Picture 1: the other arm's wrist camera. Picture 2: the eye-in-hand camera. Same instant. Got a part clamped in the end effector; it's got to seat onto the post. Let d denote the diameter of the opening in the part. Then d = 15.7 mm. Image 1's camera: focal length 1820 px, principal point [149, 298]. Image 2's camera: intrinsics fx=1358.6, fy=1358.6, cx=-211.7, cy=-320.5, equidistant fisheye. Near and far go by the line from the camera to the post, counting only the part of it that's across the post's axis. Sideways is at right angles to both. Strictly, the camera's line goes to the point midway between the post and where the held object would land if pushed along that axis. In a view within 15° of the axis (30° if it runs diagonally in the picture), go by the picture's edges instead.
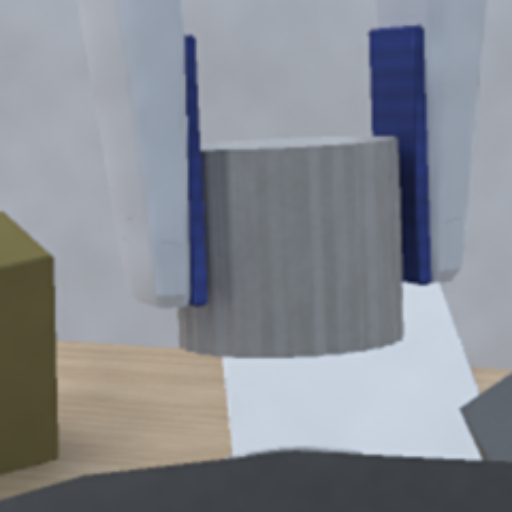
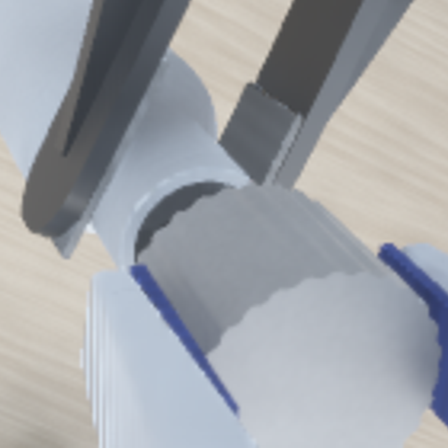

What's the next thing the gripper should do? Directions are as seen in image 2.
It's lined up and straight, so push it straight on.
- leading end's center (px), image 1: [290, 340]
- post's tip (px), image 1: [295, 462]
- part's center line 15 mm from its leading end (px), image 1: [284, 168]
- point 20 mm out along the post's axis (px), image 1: [286, 236]
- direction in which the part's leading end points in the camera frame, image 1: [0.05, 0.99, 0.12]
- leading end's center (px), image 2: [238, 293]
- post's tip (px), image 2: [198, 242]
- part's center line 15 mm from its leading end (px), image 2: [305, 380]
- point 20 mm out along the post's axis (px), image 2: [277, 345]
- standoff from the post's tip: 10.9 mm
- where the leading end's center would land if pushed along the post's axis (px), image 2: [198, 241]
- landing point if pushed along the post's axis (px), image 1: [295, 462]
